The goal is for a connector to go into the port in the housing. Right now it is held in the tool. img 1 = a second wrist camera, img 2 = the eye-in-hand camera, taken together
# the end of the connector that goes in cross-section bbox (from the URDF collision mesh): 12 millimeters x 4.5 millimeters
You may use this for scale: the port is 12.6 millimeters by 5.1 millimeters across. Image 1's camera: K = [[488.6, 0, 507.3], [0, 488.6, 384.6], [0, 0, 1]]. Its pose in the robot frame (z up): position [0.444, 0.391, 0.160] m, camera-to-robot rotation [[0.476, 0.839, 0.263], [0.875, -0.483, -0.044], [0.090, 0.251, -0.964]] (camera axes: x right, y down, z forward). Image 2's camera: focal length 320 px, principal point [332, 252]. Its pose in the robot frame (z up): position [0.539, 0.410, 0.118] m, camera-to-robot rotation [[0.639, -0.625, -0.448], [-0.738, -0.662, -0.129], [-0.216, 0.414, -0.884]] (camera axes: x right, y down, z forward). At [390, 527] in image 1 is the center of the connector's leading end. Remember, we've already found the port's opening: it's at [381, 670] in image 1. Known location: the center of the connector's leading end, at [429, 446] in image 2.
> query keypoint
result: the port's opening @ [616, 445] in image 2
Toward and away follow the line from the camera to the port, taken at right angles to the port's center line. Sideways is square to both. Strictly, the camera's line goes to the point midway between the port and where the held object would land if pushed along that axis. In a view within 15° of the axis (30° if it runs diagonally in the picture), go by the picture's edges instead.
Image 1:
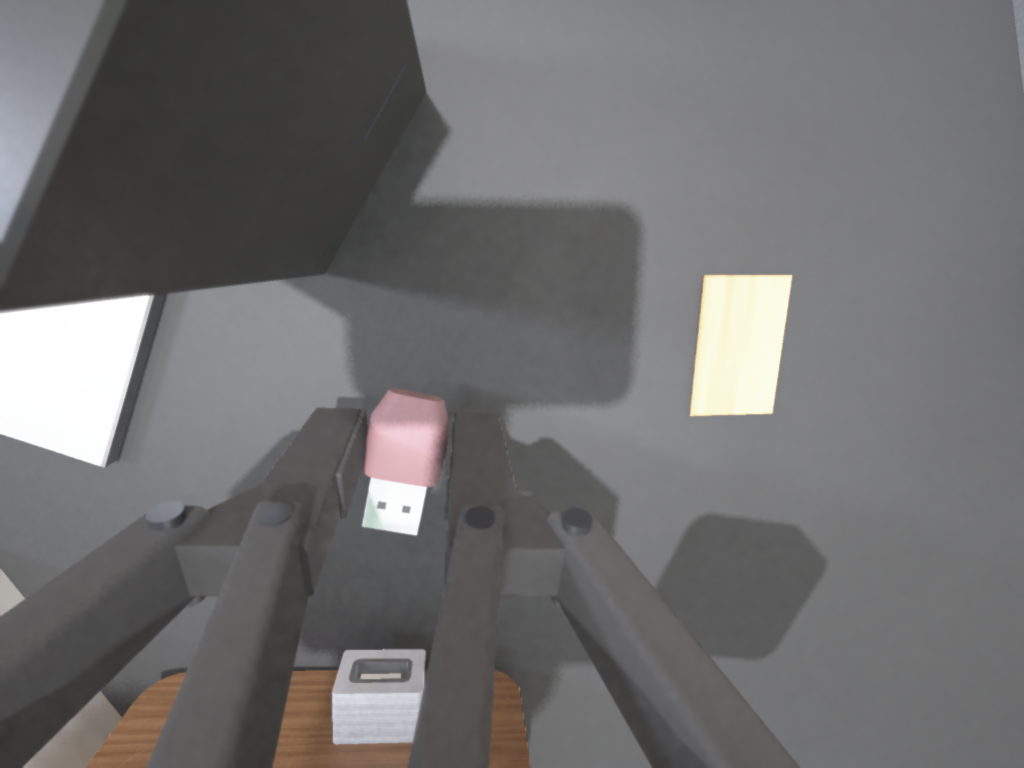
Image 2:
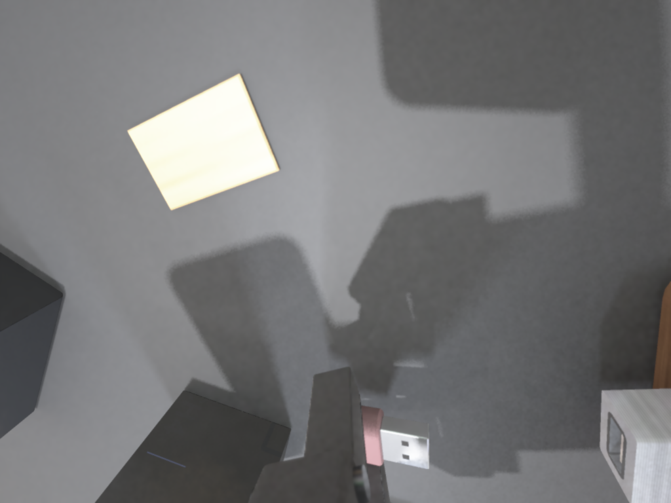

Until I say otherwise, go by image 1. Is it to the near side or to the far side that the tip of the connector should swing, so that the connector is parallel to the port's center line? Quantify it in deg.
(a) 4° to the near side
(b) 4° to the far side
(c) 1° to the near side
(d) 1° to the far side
b
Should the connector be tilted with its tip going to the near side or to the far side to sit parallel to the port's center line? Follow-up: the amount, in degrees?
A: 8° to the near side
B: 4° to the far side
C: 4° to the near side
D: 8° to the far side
B
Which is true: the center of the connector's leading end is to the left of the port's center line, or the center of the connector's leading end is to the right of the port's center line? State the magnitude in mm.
Right, 2 mm
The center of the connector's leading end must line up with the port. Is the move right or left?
Left
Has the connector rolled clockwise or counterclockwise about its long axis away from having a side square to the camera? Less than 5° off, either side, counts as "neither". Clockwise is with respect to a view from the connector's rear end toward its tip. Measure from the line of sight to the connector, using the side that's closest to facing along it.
neither
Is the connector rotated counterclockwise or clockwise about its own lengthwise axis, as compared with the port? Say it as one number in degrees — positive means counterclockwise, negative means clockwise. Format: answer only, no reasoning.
-1
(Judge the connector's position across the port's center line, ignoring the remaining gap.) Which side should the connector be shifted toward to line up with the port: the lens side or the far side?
the far side
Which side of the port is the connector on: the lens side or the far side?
the lens side
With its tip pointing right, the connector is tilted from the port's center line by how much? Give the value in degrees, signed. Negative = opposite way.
-9
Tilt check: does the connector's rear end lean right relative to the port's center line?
Yes
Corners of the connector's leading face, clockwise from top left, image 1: [365, 518], [418, 526], [416, 536], [361, 527]
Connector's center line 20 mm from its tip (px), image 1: [407, 441]
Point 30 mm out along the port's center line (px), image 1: [383, 564]
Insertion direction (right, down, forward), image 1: [-0.08, 0.97, 0.24]
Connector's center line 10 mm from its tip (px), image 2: [390, 439]
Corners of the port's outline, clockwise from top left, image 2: [610, 416], [623, 436], [621, 474], [609, 453]
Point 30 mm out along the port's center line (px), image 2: [474, 442]
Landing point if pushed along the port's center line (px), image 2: [623, 450]
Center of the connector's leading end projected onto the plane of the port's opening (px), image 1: [387, 679]
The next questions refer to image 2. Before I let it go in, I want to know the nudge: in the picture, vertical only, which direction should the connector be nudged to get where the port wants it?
Up
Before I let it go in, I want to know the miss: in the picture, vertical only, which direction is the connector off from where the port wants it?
Down
